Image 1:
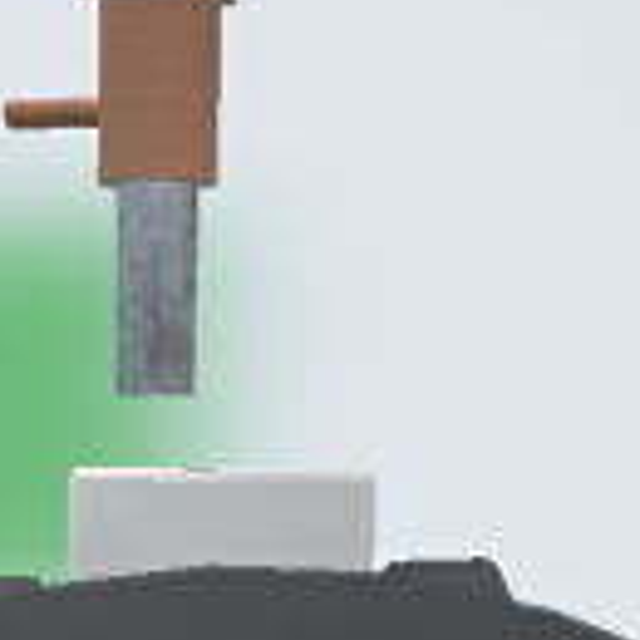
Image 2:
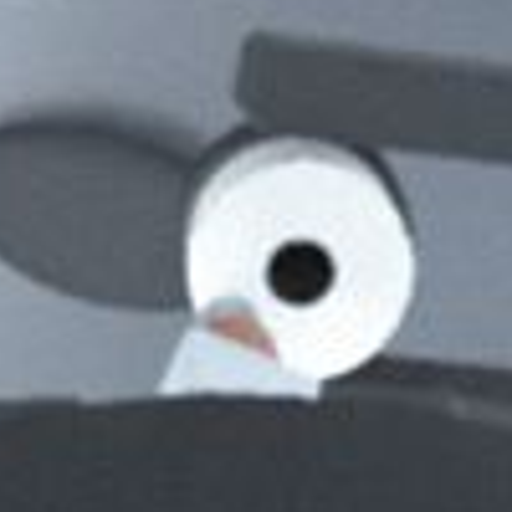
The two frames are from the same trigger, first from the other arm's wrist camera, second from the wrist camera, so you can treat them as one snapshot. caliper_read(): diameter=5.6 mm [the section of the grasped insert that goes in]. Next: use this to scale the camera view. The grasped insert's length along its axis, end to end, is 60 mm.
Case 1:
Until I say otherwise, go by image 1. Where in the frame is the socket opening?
(222, 469)
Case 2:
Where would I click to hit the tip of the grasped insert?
(154, 396)
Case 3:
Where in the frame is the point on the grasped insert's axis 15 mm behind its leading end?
(158, 172)
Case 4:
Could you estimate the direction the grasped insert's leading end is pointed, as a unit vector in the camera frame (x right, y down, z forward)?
[-0.01, 0.99, 0.10]
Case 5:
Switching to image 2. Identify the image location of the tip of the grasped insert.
(228, 323)
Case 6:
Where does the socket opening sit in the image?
(300, 272)
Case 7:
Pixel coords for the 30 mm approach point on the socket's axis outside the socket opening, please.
(319, 352)
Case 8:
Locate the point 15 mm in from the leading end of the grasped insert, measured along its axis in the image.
(231, 364)
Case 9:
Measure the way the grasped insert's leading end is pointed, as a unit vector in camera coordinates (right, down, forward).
[0.06, -0.29, 0.96]
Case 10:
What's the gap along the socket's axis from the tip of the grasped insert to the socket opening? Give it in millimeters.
4.9 mm
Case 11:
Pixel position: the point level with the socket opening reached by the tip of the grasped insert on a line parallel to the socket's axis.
(227, 311)
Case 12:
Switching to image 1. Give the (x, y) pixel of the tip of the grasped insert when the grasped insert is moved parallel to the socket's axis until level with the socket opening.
(153, 467)
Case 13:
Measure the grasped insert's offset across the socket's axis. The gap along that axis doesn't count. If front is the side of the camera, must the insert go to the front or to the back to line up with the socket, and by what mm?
To the front, 5.9 mm.
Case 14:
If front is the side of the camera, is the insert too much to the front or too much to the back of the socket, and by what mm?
Too much to the back, 5.9 mm.
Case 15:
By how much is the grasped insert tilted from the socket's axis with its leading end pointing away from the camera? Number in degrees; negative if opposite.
0.0
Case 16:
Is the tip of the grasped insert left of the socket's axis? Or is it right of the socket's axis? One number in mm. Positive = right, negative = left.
-4.6
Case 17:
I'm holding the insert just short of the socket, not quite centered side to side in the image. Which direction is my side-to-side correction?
Rightward.
